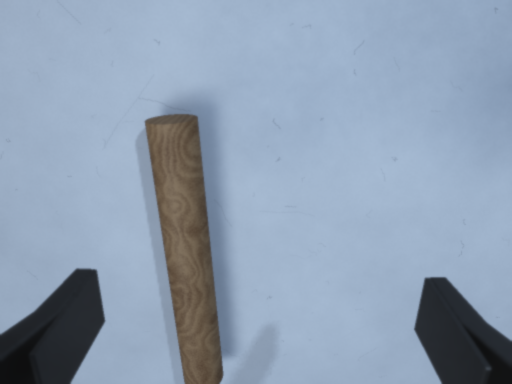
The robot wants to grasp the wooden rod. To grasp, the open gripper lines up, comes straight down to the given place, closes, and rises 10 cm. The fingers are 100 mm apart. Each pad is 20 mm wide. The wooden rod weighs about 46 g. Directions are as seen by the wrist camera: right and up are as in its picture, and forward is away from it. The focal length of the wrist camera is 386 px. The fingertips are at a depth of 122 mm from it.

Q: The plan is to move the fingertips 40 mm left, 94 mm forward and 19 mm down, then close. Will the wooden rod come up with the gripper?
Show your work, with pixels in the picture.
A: Open fingertips: (97, 284) and (276, 288)
Their height above the table: 13 mm
Way in: clear.
The fingers overlap it by 11 mm from their tips.
Width at the pads: 24 mm
Once gripped, the pads press on it about 5° from head-on.
Weight: about 46 g
Center of mass: (189, 265), 13 mm horizontally from the middle of where it's gripped
The pads can hold that.
Answer: Yes.
